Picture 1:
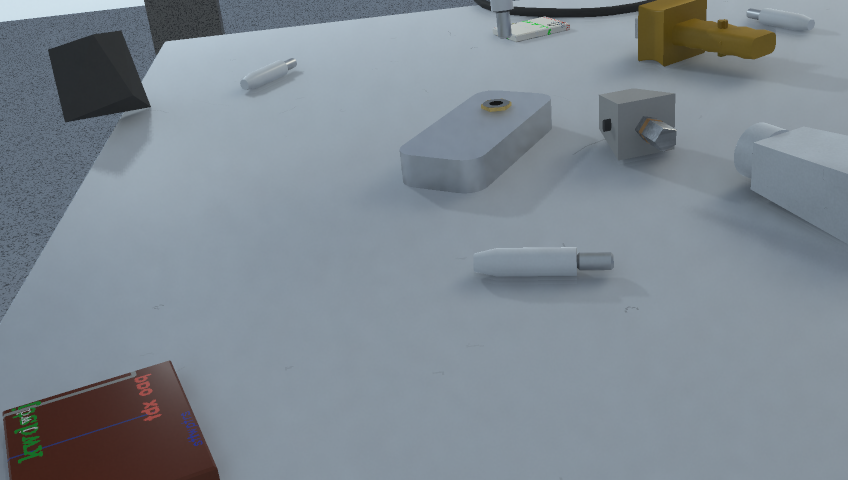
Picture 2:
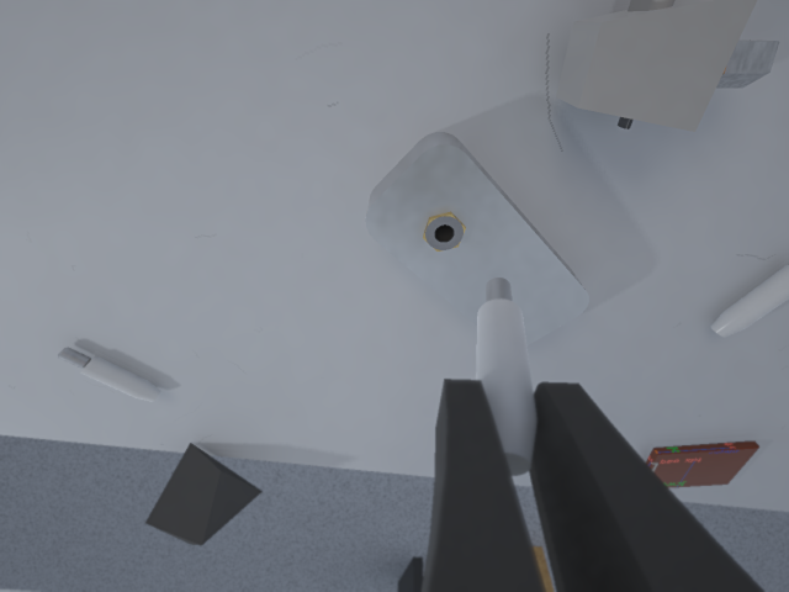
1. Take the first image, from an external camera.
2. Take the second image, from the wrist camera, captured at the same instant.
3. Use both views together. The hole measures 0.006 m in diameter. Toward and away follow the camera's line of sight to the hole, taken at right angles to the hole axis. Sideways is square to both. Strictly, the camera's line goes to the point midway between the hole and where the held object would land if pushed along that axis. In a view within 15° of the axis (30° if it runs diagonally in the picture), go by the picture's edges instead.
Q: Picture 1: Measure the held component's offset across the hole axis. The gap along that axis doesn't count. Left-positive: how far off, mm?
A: -5.3 mm

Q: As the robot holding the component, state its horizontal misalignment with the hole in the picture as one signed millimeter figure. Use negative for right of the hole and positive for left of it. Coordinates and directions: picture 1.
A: -5.3 mm

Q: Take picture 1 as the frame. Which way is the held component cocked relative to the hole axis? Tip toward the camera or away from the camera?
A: toward

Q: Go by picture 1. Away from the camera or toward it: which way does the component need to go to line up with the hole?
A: away

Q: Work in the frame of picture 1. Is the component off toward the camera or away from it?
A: toward

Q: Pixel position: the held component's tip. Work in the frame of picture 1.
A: (505, 38)

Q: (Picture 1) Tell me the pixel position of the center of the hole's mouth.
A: (496, 103)

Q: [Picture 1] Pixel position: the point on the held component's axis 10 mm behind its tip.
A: (502, 12)

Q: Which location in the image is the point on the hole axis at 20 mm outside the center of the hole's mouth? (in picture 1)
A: (493, 56)

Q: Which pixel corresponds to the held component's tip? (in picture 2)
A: (498, 285)

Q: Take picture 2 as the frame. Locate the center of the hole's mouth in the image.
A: (444, 233)

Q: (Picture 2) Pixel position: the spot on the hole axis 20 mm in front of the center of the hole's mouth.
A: (452, 271)

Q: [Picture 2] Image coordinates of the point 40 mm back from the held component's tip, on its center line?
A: (506, 447)

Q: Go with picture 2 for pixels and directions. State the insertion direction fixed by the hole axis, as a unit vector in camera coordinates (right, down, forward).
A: [0.01, -0.61, 0.79]

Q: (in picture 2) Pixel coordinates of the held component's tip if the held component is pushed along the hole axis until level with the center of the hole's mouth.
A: (476, 226)

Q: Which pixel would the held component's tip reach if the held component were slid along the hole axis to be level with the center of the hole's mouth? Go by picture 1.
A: (509, 108)

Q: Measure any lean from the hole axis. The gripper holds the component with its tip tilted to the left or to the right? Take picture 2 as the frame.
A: The tip is tilted to the right.

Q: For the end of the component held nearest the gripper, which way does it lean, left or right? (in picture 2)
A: left
